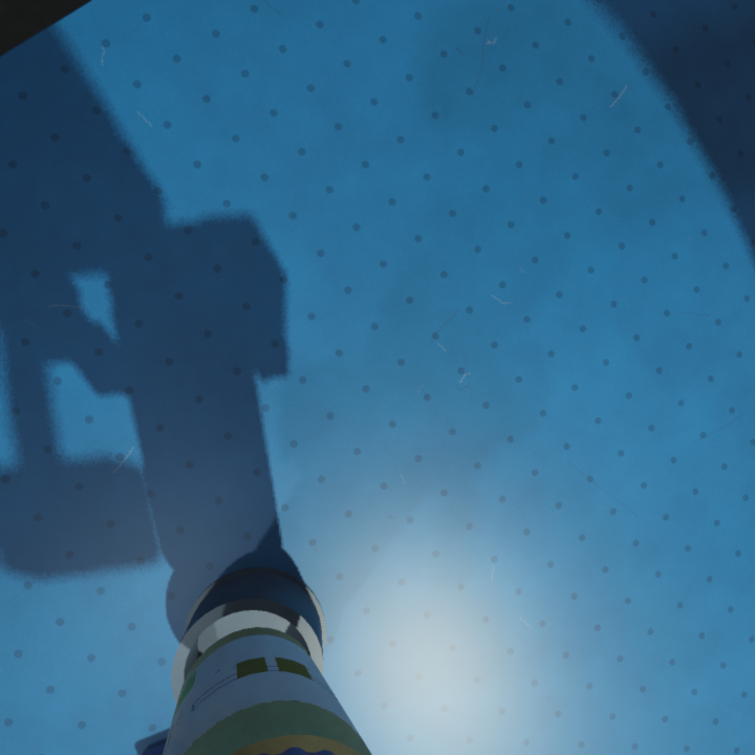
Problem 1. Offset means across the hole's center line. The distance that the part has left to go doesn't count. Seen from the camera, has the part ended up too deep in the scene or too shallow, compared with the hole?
Too shallow
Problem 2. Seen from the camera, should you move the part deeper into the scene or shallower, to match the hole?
Deeper
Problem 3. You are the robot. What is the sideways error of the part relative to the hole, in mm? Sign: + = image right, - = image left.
+2.6 mm
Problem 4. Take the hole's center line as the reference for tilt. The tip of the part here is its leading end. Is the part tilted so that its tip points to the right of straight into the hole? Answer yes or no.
no
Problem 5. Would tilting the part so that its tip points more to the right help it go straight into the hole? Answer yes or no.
yes
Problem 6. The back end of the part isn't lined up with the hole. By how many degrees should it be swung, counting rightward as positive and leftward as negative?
-5°
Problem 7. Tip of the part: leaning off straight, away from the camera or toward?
Away
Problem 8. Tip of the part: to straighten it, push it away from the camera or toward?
Toward
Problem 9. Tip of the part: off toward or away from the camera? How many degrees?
Away, 17°
